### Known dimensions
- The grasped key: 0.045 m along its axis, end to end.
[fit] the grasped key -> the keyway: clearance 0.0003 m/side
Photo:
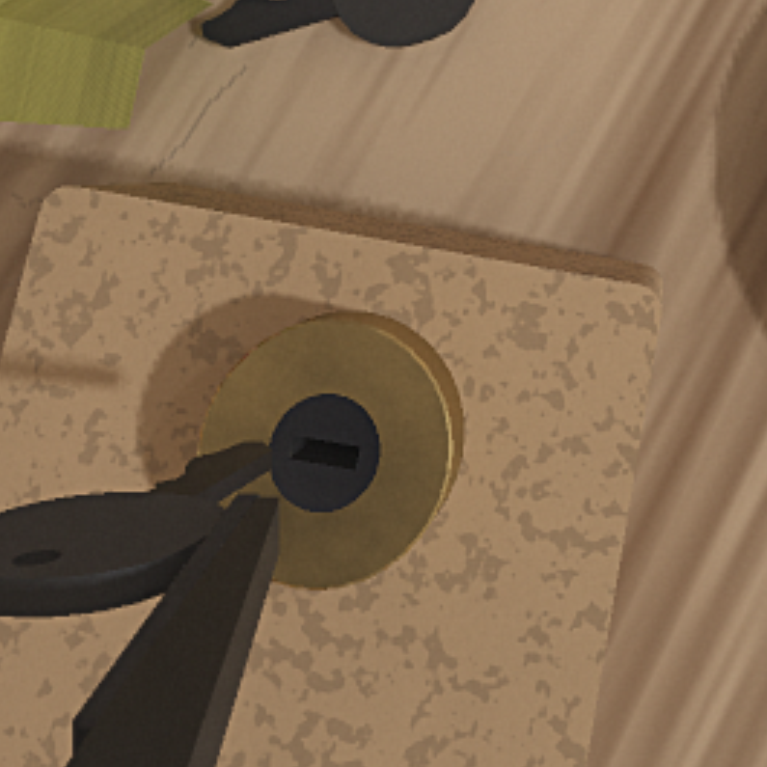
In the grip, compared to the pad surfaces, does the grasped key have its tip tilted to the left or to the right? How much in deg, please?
right, 9°

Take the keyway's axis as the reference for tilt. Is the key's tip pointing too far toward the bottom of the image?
No

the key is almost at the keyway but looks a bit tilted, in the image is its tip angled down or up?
its tip is angled up.

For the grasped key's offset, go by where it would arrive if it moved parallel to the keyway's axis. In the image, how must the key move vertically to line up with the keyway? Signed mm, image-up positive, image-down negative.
-2 mm

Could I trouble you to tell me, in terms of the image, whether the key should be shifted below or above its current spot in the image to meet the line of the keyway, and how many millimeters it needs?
Below, 2 mm

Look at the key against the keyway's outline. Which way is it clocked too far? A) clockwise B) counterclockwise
B

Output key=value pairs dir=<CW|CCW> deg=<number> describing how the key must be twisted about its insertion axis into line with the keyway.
dir=CW deg=10

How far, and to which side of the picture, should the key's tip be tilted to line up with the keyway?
10° to the left

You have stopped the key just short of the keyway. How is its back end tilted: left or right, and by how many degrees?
Left, 10°

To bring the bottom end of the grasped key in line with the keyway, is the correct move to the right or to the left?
right

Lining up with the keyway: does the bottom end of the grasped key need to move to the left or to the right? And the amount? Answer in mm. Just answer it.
right, 6 mm

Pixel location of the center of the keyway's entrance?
(324, 452)

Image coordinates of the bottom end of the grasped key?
(252, 450)

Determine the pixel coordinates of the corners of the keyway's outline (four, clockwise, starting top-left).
(293, 435), (360, 446), (355, 470), (288, 458)

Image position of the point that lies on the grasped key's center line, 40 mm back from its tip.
(39, 574)

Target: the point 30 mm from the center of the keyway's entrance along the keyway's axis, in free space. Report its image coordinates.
(253, 511)

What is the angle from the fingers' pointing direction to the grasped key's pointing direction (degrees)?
12°

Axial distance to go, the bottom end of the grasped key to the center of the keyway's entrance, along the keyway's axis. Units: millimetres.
12 mm

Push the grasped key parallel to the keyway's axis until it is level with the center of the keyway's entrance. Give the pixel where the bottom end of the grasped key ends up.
(280, 432)

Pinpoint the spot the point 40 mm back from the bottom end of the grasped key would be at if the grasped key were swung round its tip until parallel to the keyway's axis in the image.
(120, 541)

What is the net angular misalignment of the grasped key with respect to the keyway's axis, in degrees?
11°
